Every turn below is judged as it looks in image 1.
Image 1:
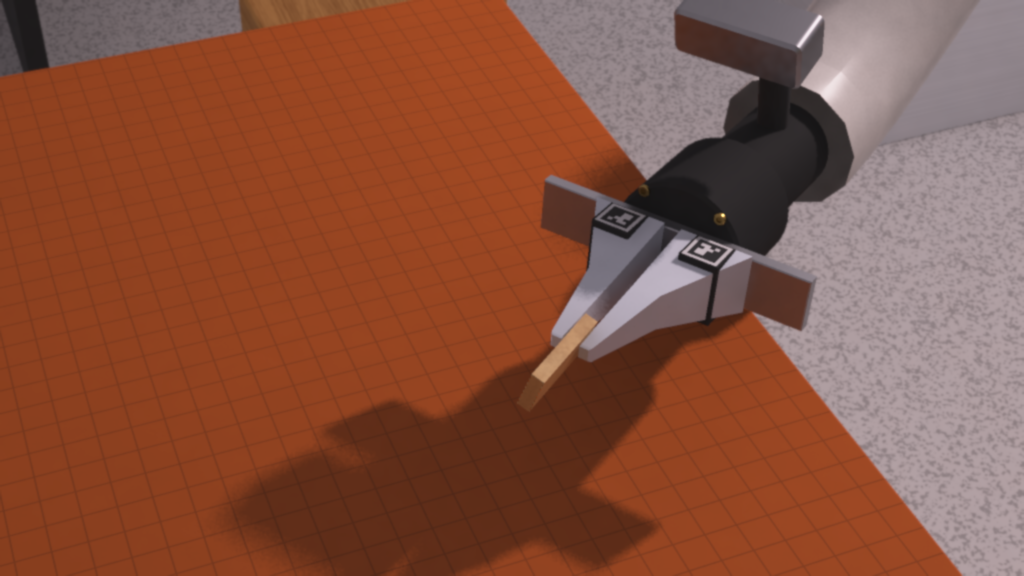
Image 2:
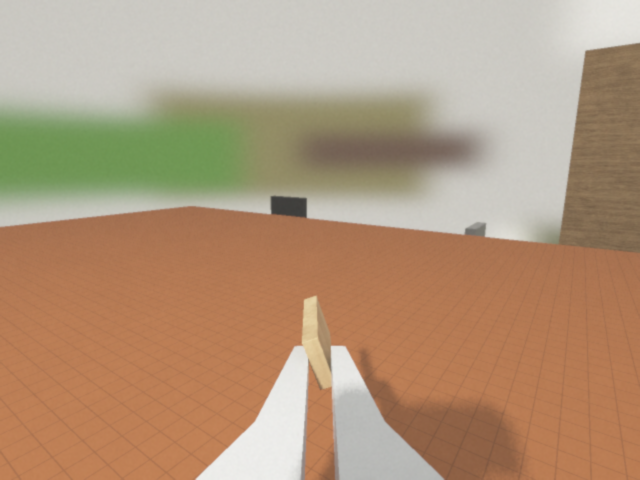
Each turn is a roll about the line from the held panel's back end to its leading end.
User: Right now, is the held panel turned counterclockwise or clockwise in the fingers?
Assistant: Clockwise
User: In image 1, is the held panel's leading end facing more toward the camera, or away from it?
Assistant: Toward
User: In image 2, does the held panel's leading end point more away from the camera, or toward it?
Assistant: Away
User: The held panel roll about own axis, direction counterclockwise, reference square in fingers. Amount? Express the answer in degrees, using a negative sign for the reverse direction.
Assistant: -18.9
